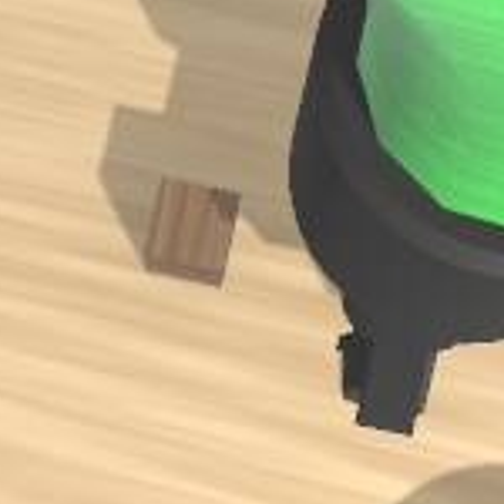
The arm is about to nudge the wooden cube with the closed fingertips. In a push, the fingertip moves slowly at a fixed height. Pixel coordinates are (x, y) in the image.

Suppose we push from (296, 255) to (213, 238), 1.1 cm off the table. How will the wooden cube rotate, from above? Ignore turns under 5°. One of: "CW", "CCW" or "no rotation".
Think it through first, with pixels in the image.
In the image, it goes mostly left.
The center of mass is at (192, 233).
The push's line passes through the center of mass.
Pushing left, through the center of mass, slides it with almost no turn.
Answer: no rotation
